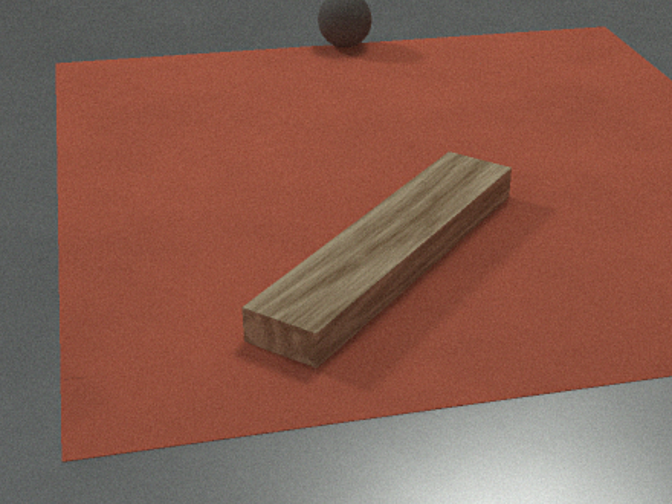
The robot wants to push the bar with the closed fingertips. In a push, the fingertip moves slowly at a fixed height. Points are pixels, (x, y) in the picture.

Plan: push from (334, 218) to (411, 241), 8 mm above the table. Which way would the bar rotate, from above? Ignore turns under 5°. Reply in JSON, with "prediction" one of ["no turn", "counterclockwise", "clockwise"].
{"prediction": "clockwise"}
